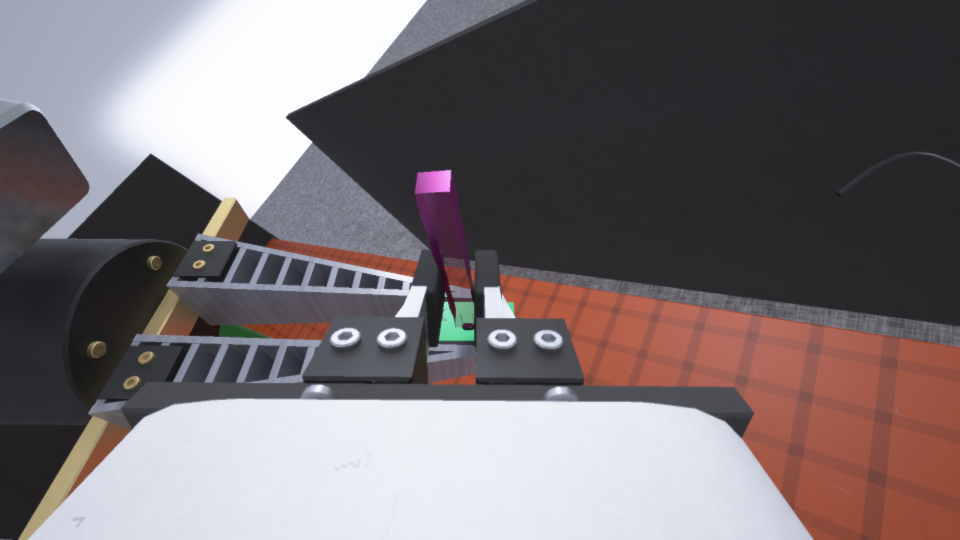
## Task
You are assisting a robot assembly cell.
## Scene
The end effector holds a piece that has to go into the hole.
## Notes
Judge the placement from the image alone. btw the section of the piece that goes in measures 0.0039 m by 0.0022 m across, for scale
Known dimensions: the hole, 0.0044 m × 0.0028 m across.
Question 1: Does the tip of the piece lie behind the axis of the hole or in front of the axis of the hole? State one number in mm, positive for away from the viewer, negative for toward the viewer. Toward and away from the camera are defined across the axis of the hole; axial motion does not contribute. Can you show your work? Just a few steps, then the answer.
Tip at (468, 324), hole at (468, 326)
Gap along the axis ≈ 4.7 mm
Pushed straight in, it lands at (468, 331)
Its miss has a component of 4.4 px toward the viewer
Scale that way ≈ 2.52 px/mm
Offset = 4.4 / 2.52 = 1.7 mm
Answer: -1.7
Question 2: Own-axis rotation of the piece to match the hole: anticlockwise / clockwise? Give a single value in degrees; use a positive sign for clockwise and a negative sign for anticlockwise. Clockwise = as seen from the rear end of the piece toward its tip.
0
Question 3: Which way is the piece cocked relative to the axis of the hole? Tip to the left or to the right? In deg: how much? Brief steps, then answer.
Tip at (468, 324)
50 mm back along its center line: (444, 227)
If it were straight, that would be at (467, 220)
The difference has a component of 22.6 px to the left
At about 4.26 px/mm, that's 22.6 / 4.26 = 5.3 mm
Its rear end leans asin(5.3 / 50) = 6° that way, so its tip points to the right
Answer: Right, 6°
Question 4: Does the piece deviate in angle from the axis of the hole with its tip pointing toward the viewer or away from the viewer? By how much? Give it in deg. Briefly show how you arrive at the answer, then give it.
If it were straight, the piece would be seen about 29° from end-on
It's seen about 28° from end-on
Its rear end leans 29 - 28 = 1° toward the viewer, so its tip points away from the viewer
Answer: Away, 1°
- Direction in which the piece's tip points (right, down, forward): [0.09, 0.57, 0.82]
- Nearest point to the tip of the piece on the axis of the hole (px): (468, 320)
